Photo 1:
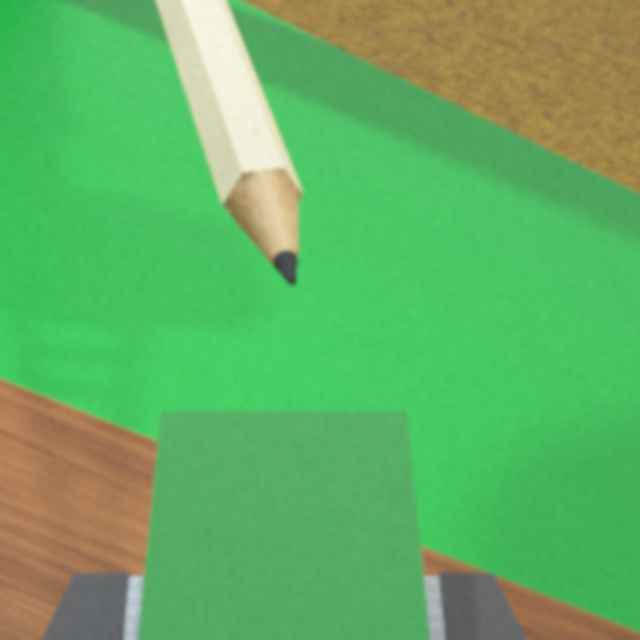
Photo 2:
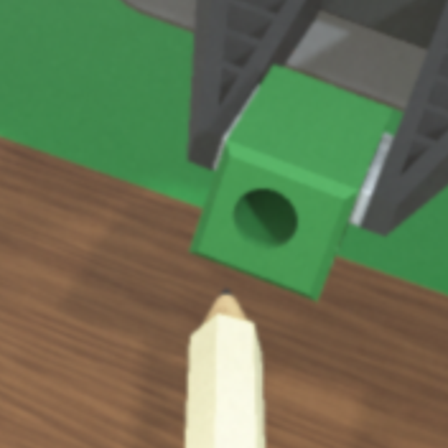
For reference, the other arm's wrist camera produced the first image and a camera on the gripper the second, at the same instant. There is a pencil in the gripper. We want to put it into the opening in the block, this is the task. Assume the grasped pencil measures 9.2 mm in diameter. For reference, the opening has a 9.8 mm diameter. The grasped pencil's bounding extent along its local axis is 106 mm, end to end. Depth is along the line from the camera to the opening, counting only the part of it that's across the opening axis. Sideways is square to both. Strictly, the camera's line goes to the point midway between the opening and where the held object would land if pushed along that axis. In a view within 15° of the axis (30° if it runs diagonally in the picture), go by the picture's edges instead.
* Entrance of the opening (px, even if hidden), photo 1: (295, 484)
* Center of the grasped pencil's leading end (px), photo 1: (292, 282)
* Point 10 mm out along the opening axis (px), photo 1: (294, 411)
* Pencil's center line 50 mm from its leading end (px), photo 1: (206, 43)
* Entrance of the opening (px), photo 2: (265, 218)
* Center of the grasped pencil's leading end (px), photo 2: (226, 291)
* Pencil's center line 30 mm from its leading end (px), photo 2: (225, 408)
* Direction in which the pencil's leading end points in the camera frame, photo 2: [0.00, -0.38, 0.93]
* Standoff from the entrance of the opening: 28 mm
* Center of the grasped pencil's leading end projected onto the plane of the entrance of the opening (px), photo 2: (269, 208)
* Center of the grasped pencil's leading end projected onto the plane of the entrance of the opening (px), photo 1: (294, 467)

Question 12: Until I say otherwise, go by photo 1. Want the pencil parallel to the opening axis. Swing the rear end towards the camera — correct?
No

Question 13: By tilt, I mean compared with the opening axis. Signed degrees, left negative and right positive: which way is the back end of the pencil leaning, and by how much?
-13°

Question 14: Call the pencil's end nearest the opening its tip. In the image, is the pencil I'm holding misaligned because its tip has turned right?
Yes

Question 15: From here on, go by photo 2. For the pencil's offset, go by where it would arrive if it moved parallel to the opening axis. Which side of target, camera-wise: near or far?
Near.

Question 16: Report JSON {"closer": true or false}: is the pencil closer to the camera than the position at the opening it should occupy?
{"closer": true}
